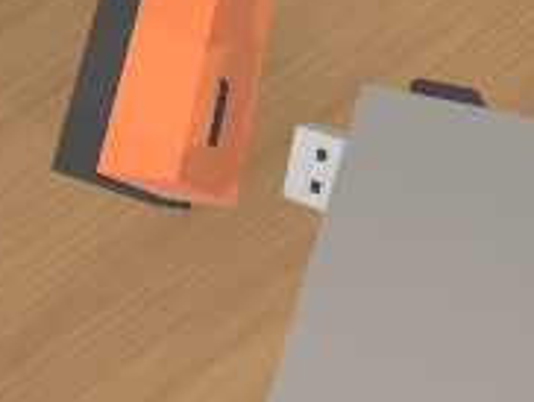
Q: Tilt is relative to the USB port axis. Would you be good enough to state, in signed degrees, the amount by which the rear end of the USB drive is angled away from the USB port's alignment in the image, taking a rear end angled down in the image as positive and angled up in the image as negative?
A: +10.8°
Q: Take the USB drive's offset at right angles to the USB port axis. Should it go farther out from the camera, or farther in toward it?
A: Farther out from the camera, 12.4 mm.
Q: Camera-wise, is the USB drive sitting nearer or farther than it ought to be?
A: nearer
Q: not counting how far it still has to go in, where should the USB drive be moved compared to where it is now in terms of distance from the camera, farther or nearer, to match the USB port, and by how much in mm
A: farther, 12.4 mm
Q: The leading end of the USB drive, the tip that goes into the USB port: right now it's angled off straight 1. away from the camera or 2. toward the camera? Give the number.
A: 1
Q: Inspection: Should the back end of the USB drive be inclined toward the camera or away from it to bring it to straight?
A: The back end should be inclined 12.6° away from the camera.
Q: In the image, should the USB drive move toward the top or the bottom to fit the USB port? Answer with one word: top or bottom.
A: top
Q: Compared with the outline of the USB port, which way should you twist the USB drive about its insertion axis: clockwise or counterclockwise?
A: Twist it clockwise.
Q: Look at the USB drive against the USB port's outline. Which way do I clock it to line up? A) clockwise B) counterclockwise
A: A
